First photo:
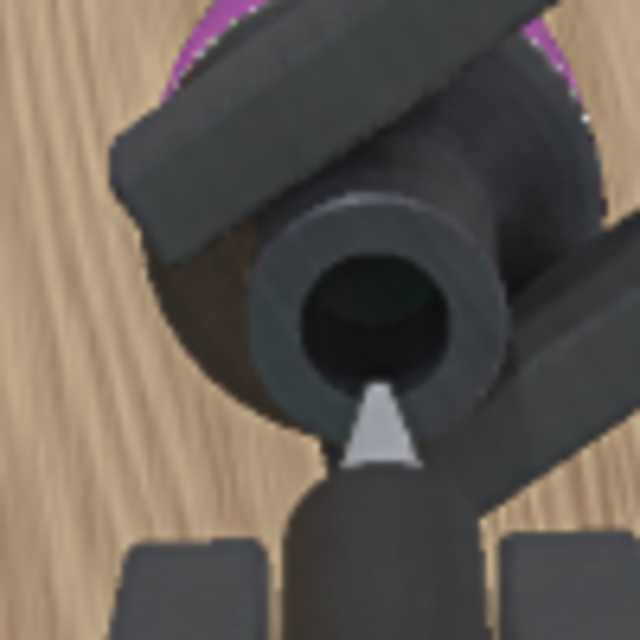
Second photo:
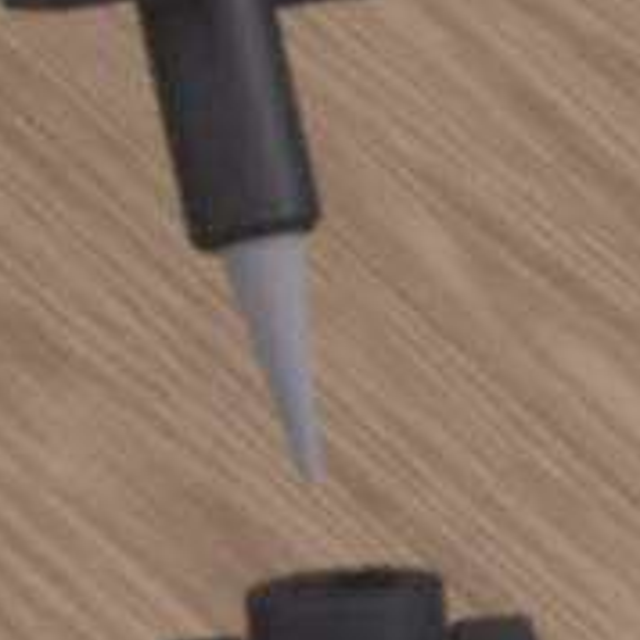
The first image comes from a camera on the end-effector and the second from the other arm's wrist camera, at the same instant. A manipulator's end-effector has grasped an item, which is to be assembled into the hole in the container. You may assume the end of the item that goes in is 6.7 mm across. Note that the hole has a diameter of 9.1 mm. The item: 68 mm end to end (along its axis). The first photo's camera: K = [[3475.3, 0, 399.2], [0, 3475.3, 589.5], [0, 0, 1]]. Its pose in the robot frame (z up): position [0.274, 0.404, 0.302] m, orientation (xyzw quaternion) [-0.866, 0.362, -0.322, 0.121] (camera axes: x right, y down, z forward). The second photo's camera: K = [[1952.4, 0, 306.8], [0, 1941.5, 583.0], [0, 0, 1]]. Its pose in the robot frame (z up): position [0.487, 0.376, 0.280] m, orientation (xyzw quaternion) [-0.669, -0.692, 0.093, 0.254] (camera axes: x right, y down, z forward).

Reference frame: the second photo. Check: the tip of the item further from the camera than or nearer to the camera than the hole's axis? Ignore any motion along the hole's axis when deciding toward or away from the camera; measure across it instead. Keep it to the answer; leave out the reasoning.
Further
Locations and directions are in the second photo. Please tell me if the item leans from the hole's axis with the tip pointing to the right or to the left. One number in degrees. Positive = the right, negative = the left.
8
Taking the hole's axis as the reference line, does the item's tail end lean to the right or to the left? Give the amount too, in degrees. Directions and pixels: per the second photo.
8° left
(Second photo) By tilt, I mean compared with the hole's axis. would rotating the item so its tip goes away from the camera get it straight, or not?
yes
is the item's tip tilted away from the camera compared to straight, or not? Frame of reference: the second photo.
no
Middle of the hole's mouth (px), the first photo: (375, 326)
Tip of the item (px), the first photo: (378, 393)
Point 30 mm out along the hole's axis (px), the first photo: (378, 464)
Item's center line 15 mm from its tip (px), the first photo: (381, 507)
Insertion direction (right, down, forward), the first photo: [-0.01, -0.31, 0.95]
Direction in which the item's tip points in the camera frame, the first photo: [-0.02, -0.46, 0.89]
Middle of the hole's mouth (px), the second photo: (343, 583)
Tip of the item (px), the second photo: (313, 485)
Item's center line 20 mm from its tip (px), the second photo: (257, 234)
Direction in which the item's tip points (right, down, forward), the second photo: [0.22, 0.97, 0.09]
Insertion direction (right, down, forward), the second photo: [0.08, 0.98, 0.18]
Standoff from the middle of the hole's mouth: 7.8 mm
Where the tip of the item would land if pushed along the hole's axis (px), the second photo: (321, 582)
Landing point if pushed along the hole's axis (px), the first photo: (377, 359)
